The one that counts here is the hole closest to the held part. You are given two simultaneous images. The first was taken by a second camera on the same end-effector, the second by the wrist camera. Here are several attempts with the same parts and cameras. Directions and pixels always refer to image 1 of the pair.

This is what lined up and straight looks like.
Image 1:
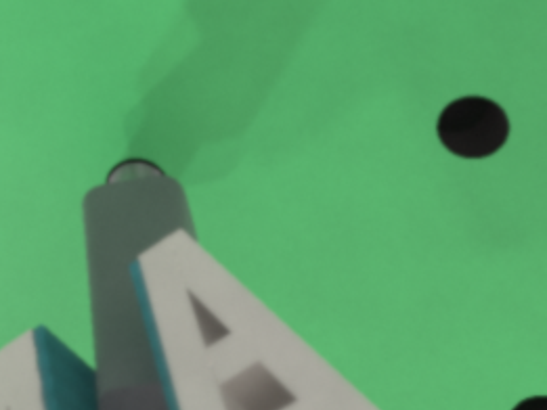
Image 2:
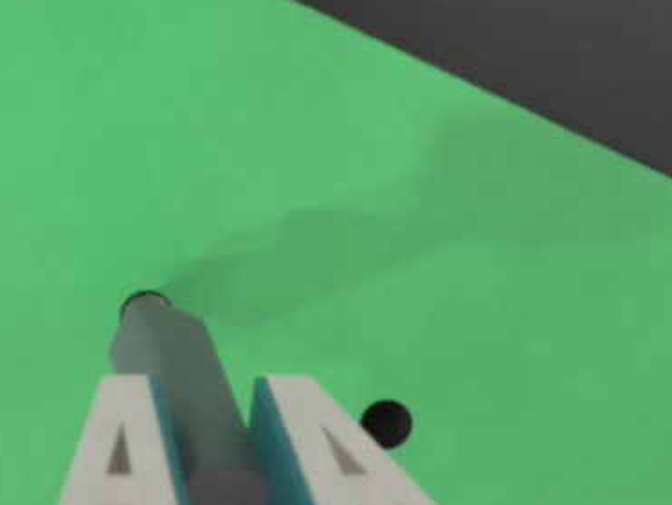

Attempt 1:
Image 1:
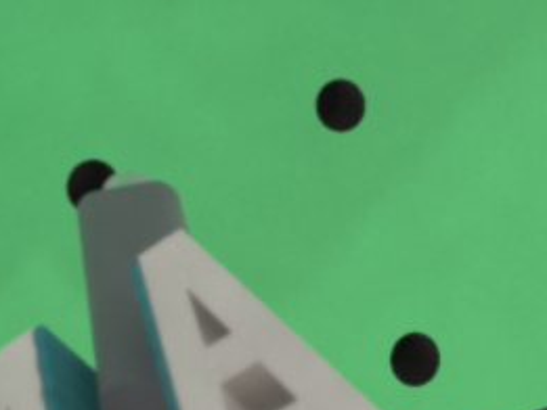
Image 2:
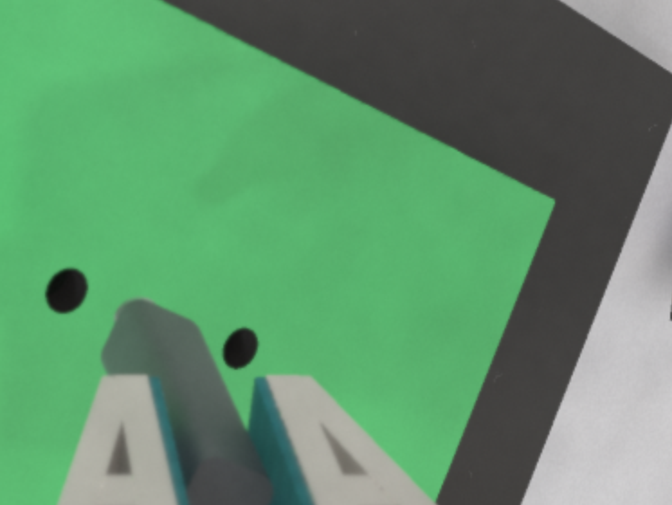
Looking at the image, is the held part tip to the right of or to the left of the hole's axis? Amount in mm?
1.3 mm left

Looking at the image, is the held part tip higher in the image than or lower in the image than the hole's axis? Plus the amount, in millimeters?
3.4 mm higher
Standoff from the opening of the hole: 19.2 mm
